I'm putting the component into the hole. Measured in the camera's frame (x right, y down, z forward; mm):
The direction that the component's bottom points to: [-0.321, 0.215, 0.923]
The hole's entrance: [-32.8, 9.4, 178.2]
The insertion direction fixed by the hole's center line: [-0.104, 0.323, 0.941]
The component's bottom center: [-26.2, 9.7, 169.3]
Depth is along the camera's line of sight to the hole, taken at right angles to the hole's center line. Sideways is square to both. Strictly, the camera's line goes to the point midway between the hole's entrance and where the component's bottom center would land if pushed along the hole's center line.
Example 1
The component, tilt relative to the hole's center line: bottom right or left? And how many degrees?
left, 11°
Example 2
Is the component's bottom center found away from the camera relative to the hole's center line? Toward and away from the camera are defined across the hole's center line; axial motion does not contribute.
no
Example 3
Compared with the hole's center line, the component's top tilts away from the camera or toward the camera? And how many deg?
toward, 9°
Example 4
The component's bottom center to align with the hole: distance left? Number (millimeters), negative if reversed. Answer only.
4.8
